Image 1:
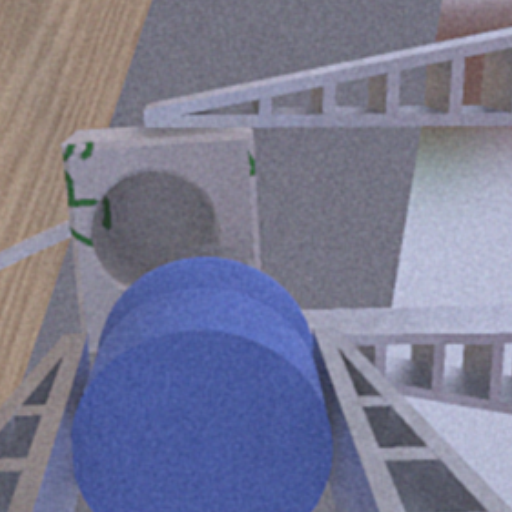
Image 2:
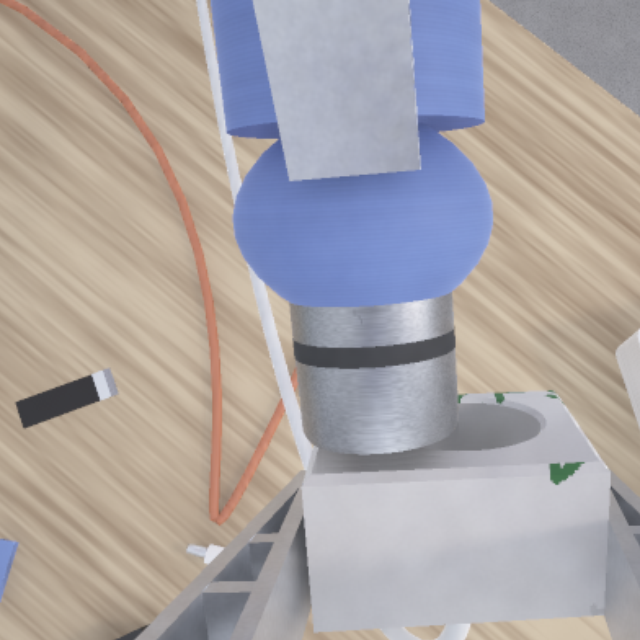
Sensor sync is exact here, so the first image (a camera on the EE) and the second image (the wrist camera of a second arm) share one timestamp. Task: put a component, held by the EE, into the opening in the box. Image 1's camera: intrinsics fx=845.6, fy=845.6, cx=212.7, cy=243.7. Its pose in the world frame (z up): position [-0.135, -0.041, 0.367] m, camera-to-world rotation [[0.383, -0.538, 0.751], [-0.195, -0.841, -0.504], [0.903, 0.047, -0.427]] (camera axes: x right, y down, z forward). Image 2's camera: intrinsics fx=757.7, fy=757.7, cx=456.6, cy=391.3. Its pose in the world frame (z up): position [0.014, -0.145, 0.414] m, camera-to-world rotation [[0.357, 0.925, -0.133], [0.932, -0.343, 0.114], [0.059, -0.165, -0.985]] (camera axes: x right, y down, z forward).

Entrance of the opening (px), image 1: (154, 234)
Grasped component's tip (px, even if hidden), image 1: (209, 299)
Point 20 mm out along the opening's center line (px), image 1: (149, 258)
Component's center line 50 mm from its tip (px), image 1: (203, 403)
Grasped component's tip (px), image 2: (382, 429)
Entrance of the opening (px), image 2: (465, 421)
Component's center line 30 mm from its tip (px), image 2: (367, 247)
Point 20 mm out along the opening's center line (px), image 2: (463, 313)
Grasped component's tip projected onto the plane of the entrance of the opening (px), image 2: (383, 446)
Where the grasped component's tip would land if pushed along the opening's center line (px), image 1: (209, 295)
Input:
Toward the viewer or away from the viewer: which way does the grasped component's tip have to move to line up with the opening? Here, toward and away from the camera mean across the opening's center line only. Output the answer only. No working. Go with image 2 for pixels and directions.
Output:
Away
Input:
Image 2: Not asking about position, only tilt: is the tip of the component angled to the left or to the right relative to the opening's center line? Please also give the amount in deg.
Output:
Right, 2°
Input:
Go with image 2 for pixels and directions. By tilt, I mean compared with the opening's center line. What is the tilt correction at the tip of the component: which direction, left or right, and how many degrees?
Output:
Left, 2°
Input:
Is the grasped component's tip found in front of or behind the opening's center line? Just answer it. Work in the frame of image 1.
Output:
Behind
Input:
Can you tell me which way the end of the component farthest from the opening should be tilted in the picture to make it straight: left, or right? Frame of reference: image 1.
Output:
Right
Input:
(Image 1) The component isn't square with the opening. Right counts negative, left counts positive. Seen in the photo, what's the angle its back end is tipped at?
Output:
2°
